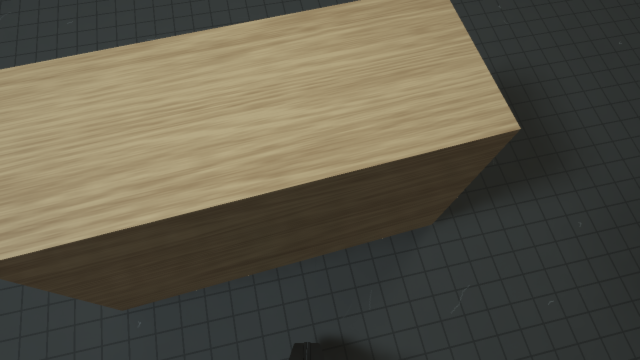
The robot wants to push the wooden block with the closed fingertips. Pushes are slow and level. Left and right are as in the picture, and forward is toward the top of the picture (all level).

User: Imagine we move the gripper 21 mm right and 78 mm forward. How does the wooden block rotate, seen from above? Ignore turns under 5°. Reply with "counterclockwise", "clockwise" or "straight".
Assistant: counterclockwise

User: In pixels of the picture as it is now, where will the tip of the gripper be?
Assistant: [350, 183]

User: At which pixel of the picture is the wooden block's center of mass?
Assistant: [261, 168]

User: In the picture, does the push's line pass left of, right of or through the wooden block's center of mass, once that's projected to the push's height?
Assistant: Right of it
